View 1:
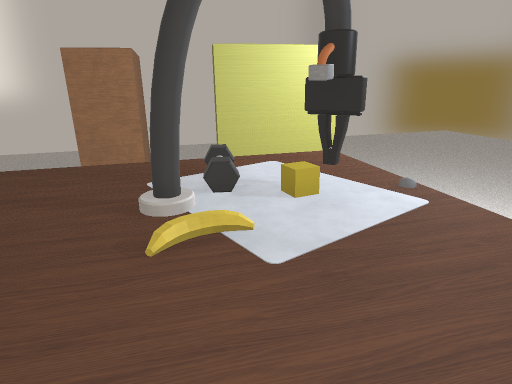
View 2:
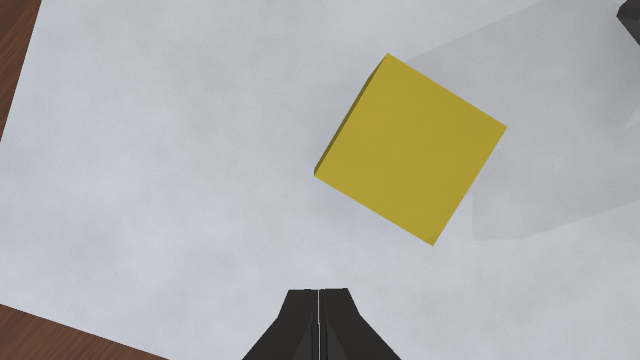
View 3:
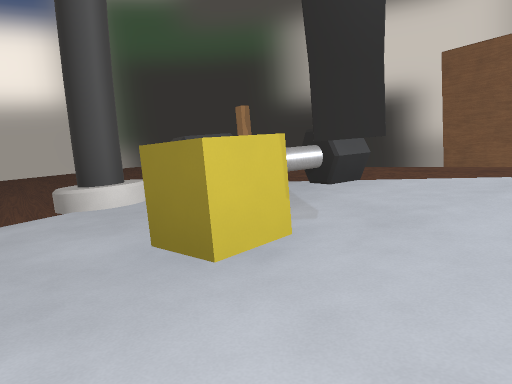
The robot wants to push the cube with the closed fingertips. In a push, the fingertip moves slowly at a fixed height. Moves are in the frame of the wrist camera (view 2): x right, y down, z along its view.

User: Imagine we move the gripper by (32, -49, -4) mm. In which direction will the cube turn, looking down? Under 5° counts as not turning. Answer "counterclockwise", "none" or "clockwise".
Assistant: counterclockwise
